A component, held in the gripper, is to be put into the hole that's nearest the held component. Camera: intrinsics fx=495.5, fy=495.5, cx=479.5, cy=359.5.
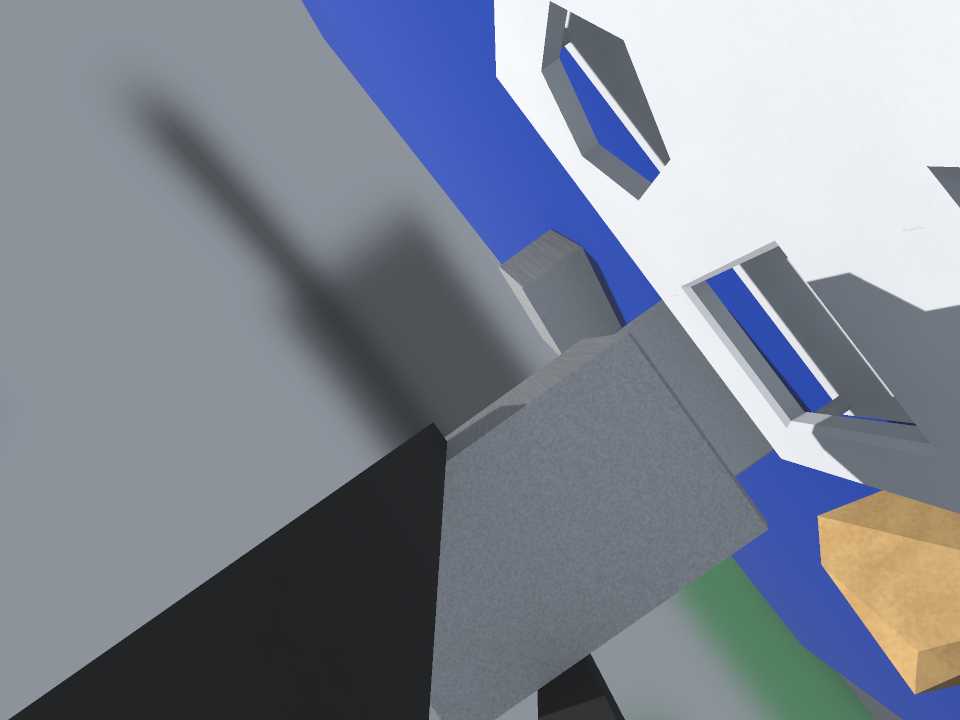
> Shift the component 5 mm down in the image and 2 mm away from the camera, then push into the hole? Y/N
No. Twist the component 3° counterclockwise, as seen from its rear end. Then make that move, and push it straight in.
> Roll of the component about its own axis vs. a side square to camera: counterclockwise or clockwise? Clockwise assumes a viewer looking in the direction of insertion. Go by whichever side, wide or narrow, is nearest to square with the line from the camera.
clockwise
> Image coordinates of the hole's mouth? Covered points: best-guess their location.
(782, 353)
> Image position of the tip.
(660, 413)
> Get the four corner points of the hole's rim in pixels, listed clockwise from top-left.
(686, 290), (775, 249), (928, 449), (786, 424)
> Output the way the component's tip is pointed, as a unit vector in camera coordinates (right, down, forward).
[0.81, -0.58, -0.02]
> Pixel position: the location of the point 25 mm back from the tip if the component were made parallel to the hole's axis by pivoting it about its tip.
(576, 472)
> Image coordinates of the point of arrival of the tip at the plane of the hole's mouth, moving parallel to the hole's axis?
(770, 335)
